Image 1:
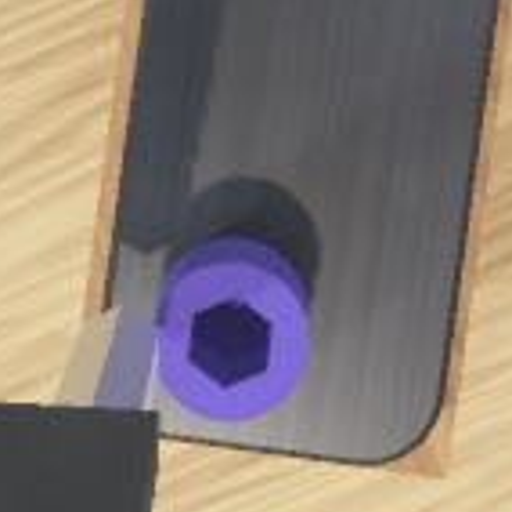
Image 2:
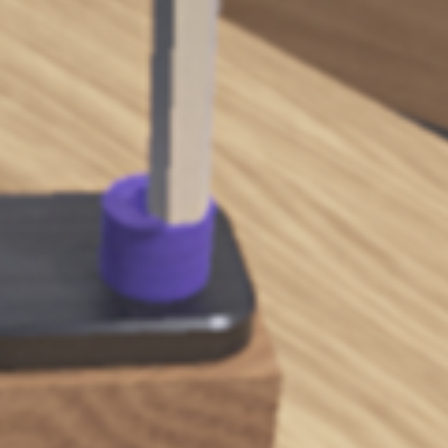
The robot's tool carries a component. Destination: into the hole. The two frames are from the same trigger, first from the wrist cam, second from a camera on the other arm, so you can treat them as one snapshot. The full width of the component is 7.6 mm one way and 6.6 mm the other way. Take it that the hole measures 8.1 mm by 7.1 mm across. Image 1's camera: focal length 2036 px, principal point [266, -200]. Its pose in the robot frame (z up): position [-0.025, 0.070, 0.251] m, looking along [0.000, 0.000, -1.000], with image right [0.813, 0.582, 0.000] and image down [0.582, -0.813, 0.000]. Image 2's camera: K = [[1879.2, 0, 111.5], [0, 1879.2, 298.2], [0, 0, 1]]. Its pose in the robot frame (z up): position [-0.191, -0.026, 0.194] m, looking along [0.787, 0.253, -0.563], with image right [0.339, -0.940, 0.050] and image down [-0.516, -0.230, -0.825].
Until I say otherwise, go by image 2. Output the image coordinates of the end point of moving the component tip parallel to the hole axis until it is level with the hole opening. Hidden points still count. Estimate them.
[175, 241]
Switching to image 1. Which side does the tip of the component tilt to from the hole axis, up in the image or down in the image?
down
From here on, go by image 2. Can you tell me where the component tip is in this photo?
[177, 211]
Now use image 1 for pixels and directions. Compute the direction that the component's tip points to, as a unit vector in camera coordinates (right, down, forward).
[-0.01, 0.04, 1.00]
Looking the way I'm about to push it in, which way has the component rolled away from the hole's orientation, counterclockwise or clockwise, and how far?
Counterclockwise, 5°.
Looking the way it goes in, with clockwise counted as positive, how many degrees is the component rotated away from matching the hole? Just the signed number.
-5
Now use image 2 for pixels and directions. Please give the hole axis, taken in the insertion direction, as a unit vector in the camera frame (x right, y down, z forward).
[-0.05, 0.82, 0.56]
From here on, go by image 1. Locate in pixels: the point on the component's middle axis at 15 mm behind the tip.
[107, 391]
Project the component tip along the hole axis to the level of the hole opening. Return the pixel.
[123, 334]
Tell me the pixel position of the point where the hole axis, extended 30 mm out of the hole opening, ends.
[222, 452]
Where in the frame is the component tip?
[120, 347]
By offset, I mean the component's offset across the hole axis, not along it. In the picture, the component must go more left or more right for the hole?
More right
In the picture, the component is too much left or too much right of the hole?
Too much left
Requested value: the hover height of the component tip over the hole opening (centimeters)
0.43 cm
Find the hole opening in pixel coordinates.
[230, 342]
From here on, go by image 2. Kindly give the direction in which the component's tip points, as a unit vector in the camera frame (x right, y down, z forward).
[-0.01, 0.82, 0.57]
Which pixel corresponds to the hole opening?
[158, 201]
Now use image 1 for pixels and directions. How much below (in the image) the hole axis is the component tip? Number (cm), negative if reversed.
-0.07
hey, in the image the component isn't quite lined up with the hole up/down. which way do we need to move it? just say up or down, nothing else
down
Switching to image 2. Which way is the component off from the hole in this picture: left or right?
right
